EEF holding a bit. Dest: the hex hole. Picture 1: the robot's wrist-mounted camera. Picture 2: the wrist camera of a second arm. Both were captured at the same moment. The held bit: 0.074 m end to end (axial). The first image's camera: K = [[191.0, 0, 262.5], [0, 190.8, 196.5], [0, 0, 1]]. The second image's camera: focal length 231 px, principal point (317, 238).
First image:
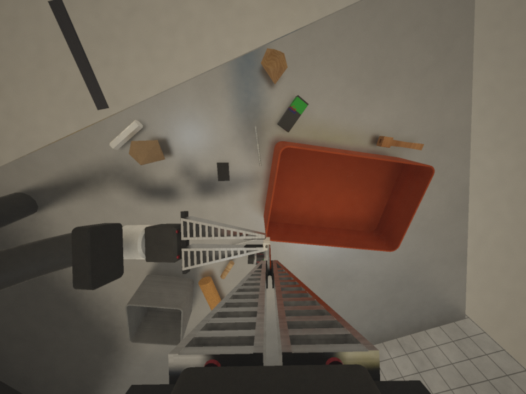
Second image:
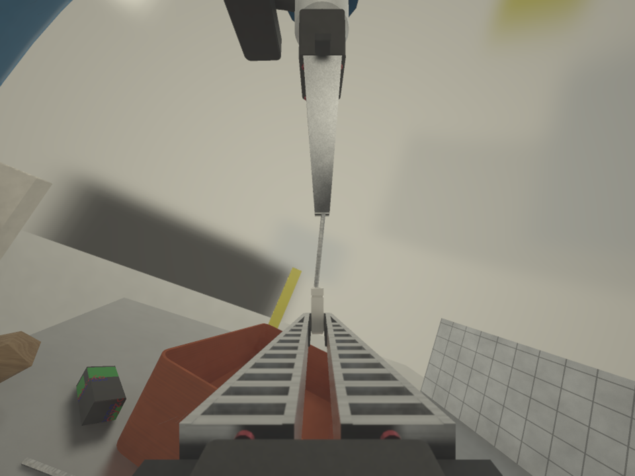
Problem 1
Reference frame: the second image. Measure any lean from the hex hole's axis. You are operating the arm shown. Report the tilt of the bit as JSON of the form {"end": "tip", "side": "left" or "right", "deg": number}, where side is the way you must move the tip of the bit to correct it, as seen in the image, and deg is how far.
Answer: {"end": "tip", "side": "right", "deg": 6}
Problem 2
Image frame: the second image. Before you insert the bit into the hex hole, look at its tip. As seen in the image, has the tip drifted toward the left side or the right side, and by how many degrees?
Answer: The left side, 6 degrees
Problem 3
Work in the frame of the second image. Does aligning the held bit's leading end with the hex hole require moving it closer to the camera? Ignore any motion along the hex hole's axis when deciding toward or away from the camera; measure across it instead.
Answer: Yes
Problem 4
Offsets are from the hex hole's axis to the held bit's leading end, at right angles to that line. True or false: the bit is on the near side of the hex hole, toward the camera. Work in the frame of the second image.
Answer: False
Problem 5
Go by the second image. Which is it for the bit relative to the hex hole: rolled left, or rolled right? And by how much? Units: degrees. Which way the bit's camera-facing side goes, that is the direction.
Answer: Hard to tell from this view: somewhere between 15° left and 61° right. A closer look or another angle would help.
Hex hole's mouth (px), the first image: (266, 246)
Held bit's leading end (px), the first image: (269, 245)
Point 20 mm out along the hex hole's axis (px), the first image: (266, 251)
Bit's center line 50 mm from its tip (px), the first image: (269, 264)
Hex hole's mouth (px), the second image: (317, 287)
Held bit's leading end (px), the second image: (316, 287)
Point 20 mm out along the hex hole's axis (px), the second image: (317, 261)
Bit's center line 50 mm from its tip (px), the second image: (322, 223)
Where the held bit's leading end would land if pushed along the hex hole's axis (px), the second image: (316, 287)
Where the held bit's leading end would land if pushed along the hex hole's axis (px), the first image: (269, 245)
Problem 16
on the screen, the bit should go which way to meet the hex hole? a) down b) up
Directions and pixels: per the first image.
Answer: a
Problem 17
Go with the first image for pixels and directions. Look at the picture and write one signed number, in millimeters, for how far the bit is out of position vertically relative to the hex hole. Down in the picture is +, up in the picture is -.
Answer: -1.2 mm
